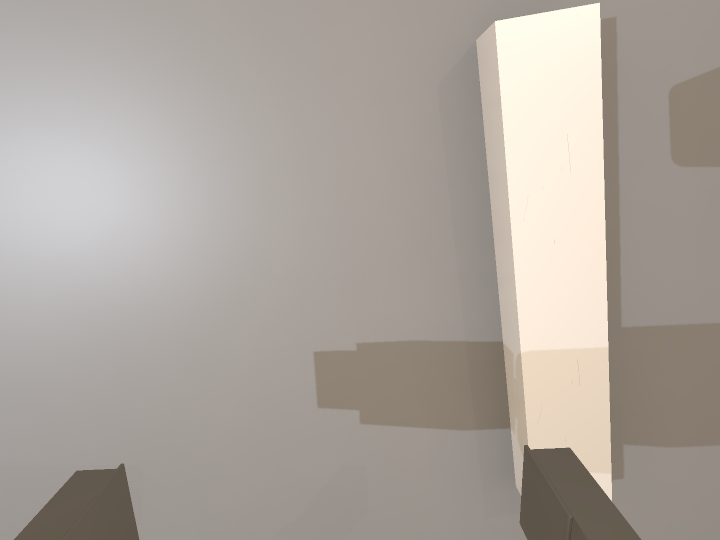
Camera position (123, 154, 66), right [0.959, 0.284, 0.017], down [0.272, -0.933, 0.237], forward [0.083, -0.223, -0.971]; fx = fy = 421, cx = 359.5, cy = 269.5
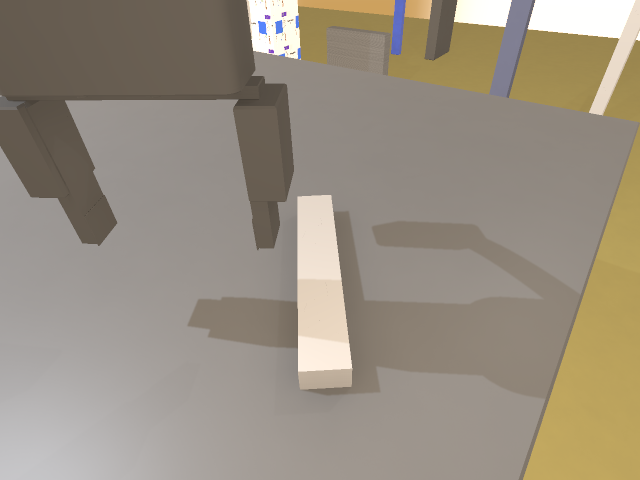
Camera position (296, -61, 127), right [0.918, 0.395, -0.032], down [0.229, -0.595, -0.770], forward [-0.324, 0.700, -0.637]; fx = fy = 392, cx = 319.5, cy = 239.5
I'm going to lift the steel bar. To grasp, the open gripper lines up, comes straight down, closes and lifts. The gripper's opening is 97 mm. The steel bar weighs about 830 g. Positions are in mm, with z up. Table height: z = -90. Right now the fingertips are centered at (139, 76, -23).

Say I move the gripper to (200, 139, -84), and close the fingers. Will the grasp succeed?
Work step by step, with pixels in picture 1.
Open fingertips: (409, 274) and (671, 263)
Their height above the table: 6 mm
Way in: clear.
The fingers overlap it by 14 mm from their tips.
Width at the pads: 33 mm
Once gripped, the pads press on it about 5° from head-on.
Weight: about 830 g
Center of mass: (549, 292), 8 mm horizontally from the middle of where it's gripped
The pads can hold that.
Answer: Yes

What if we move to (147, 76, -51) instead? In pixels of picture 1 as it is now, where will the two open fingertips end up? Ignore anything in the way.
(203, 440) and (510, 426)

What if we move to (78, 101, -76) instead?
(43, 285) and (323, 273)

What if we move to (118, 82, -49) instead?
(107, 405) and (429, 390)
